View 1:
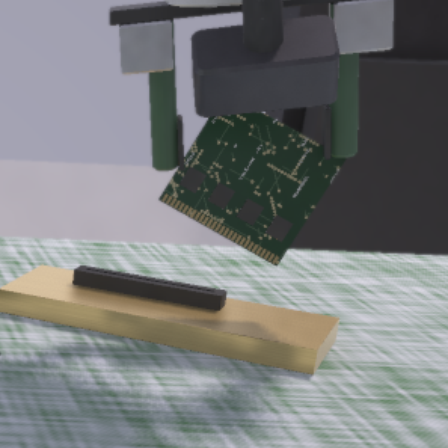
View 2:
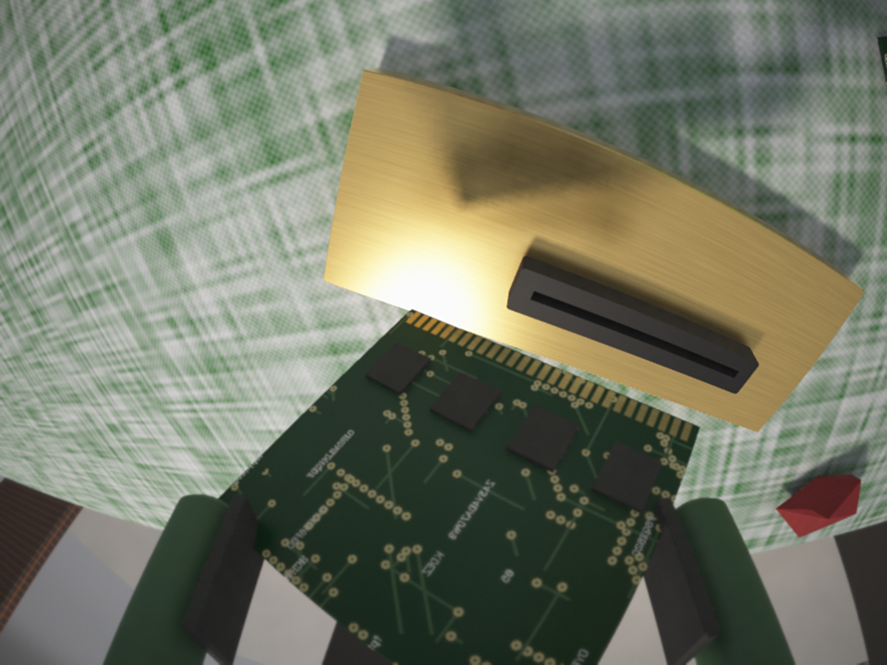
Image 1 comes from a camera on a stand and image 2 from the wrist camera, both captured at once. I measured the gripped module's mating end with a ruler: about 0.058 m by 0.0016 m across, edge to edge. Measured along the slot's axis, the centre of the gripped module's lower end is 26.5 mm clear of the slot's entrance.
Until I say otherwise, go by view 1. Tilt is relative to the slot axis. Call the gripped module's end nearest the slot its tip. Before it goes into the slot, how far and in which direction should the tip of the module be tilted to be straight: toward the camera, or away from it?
13° away from the camera
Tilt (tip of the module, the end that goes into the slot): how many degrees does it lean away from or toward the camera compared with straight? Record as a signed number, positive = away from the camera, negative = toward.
-13°
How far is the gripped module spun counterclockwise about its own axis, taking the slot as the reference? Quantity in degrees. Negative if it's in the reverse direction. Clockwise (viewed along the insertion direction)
17
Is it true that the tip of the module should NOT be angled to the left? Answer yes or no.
yes
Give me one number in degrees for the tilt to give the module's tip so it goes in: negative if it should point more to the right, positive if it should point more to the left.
-24°
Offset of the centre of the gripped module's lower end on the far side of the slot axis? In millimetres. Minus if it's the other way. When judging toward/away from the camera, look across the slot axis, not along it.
-7.9
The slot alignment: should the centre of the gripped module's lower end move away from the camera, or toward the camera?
away
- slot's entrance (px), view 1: (149, 279)
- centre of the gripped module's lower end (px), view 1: (217, 233)
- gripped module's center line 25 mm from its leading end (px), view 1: (248, 182)
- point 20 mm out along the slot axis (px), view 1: (154, 236)
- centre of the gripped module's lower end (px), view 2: (544, 364)
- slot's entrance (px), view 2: (645, 337)
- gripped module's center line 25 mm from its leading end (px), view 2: (466, 474)
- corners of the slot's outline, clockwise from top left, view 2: (534, 291), (738, 371), (733, 378), (530, 299)
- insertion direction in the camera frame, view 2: [0.19, -0.55, 0.81]
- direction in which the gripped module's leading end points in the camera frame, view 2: [0.57, -0.60, 0.56]
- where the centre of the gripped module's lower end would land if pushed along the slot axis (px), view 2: (544, 292)
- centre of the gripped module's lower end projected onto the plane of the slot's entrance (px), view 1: (208, 291)
